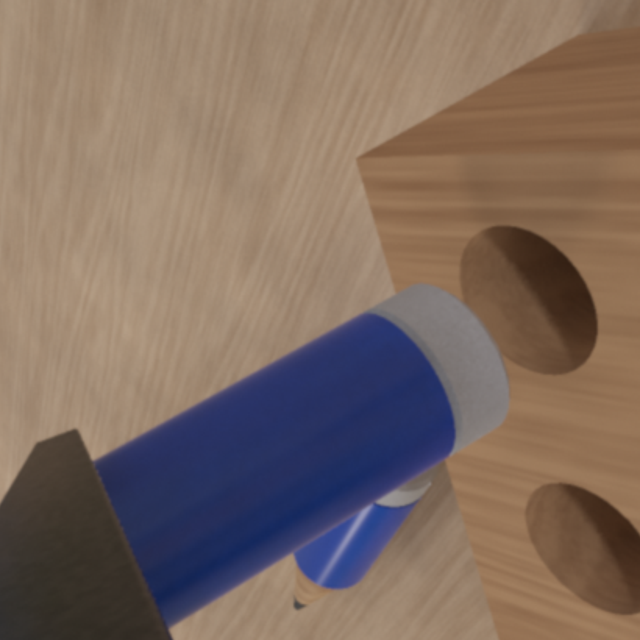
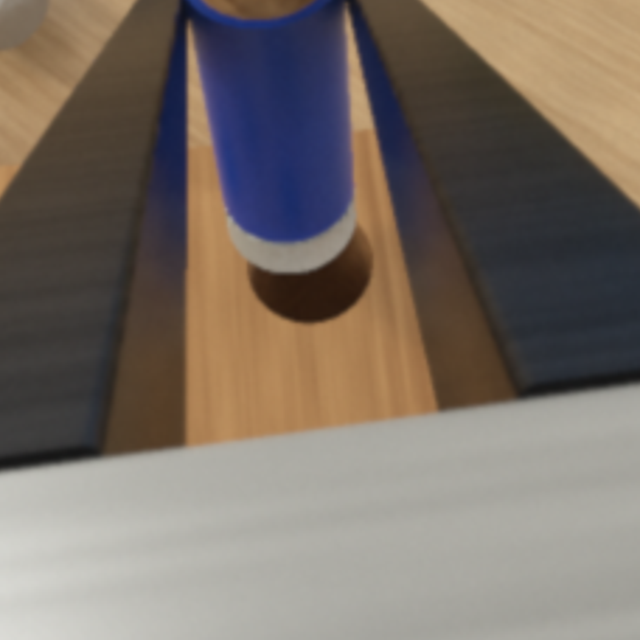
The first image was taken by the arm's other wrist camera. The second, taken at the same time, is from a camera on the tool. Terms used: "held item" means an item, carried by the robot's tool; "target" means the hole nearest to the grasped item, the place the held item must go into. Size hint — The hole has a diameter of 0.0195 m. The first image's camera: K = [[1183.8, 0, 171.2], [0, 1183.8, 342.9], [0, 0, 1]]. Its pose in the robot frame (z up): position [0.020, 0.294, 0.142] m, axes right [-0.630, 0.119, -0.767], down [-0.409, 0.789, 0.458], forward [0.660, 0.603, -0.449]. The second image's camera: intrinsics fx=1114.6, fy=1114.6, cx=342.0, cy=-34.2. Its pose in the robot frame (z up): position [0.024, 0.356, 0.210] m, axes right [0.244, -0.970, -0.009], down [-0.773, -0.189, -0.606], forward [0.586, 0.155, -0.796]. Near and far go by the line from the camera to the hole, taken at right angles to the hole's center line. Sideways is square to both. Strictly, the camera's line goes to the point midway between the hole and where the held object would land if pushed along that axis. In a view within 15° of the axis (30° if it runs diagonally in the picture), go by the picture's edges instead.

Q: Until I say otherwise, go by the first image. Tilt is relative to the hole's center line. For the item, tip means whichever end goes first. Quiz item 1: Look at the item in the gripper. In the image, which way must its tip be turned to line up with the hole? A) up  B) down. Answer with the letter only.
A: A
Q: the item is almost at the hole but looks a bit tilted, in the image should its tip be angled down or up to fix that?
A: its tip should be angled up.
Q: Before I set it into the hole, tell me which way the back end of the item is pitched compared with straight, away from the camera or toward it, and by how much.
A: Away from the camera by 8.1°
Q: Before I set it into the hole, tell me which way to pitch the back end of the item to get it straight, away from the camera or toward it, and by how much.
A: Toward the camera by 8.1°
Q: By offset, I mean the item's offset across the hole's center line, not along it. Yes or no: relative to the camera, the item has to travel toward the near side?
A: Yes
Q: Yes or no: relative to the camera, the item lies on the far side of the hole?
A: Yes
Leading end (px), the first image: [457, 353]
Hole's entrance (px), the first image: [525, 301]
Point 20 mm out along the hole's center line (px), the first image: [409, 382]
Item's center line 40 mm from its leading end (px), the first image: [165, 523]
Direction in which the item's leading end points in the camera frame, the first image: [0.84, -0.44, 0.31]
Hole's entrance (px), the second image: [310, 261]
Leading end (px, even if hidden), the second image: [292, 219]
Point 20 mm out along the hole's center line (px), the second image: [305, 204]
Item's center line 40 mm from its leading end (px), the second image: [270, 36]
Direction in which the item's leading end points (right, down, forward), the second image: [0.04, 0.72, 0.69]
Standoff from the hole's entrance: 9.9 mm
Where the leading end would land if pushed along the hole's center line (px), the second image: [295, 246]
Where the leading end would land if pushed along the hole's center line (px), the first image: [511, 315]
